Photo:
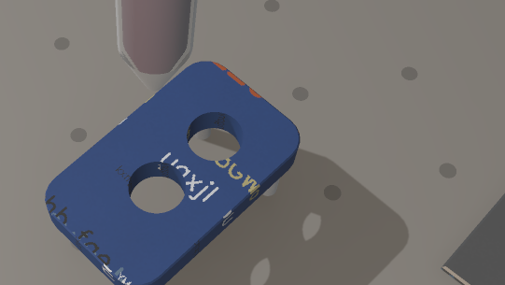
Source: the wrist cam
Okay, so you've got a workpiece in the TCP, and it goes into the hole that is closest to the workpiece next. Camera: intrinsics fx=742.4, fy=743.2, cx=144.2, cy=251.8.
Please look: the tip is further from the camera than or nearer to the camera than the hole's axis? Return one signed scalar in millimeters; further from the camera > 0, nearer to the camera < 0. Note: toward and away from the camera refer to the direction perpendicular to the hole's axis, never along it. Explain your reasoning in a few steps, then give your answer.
Tip at (154, 83), hole at (157, 187)
Gap along the axis ≈ 41.0 mm
Pushed straight in, it lands at (158, 183)
Its miss has a component of 3.0 px further from the camera
Scale that way ≈ 3.72 px/mm
Offset = 3.0 / 3.72 = 0.8 mm
Final answer: +0.8
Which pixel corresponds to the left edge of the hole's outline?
(128, 188)
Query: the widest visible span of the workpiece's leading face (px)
17
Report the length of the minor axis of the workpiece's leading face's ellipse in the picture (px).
14
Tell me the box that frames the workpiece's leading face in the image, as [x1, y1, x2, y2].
[145, 76, 162, 91]
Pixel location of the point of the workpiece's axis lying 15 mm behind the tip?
(155, 31)
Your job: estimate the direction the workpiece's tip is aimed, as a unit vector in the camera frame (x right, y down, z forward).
[0.00, 0.39, 0.92]
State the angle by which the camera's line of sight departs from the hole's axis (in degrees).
27
